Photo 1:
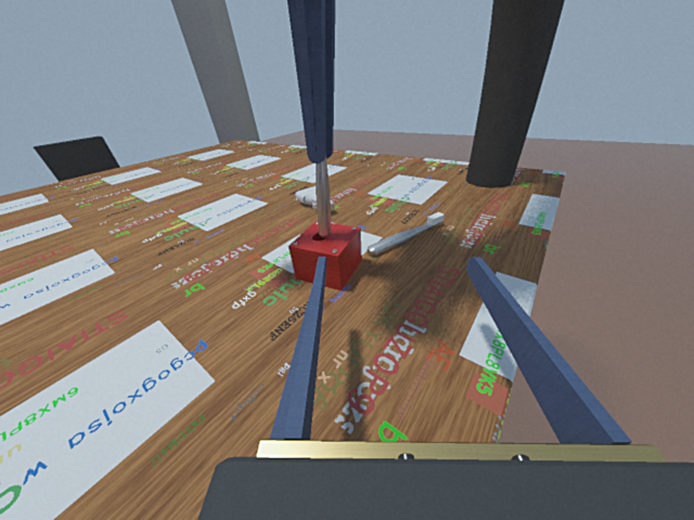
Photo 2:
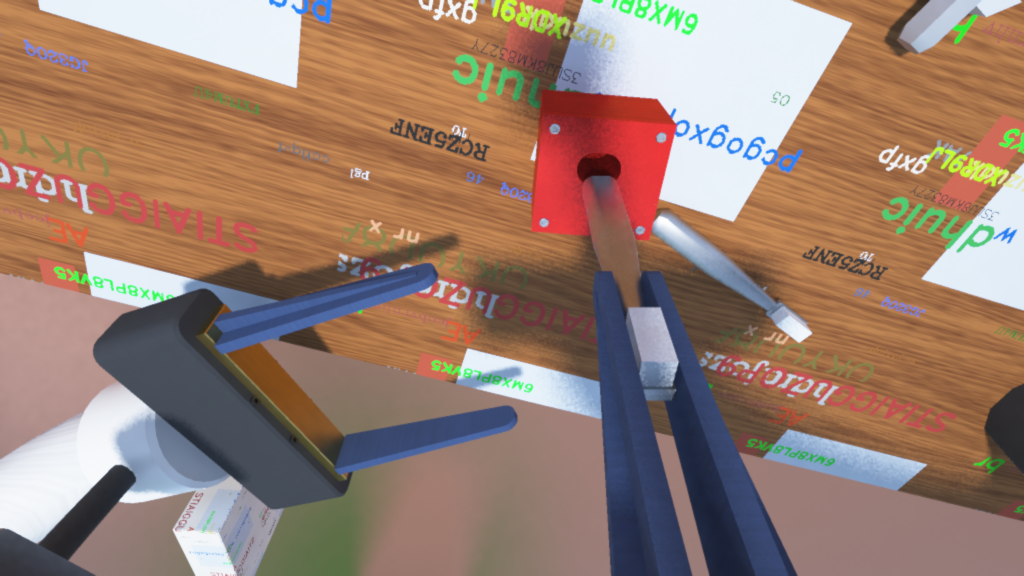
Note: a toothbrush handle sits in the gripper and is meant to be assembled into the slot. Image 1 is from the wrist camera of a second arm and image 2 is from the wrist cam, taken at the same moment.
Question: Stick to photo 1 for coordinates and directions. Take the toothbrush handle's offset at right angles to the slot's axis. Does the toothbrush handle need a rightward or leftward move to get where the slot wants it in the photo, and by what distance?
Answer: Leftward, 5.0 mm
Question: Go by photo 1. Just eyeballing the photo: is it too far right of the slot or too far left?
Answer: It's too far right.
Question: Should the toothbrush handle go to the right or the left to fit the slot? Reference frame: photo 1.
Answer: It should go to the left.
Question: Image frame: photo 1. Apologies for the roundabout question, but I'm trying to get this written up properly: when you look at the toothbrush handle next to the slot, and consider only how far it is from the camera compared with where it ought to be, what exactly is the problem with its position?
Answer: It's too close to the camera
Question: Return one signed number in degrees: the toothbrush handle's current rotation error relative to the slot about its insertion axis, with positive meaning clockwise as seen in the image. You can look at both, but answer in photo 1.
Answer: -4
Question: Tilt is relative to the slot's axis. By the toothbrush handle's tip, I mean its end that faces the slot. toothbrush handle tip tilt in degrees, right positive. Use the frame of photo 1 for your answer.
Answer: -4
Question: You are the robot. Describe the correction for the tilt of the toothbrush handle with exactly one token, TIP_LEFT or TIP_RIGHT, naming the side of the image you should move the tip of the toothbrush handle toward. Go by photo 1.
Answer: TIP_RIGHT
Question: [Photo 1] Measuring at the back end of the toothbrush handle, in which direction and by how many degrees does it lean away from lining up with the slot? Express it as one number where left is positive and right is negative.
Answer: -4°
